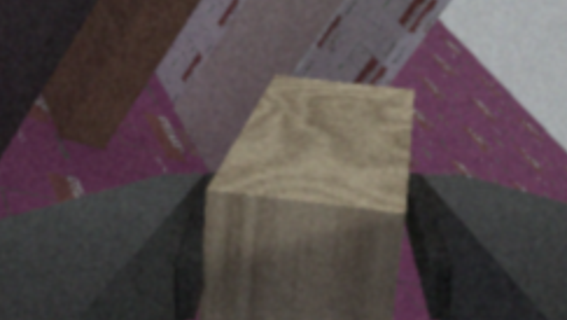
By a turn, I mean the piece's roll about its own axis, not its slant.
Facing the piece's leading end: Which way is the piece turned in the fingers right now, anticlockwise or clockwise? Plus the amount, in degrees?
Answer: Anticlockwise, 5 degrees
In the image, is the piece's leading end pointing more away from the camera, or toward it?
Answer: Away
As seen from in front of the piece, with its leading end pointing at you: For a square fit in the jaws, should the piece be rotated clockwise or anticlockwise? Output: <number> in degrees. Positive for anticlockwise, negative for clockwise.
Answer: -5
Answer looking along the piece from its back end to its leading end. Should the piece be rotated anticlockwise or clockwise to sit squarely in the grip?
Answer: Anticlockwise
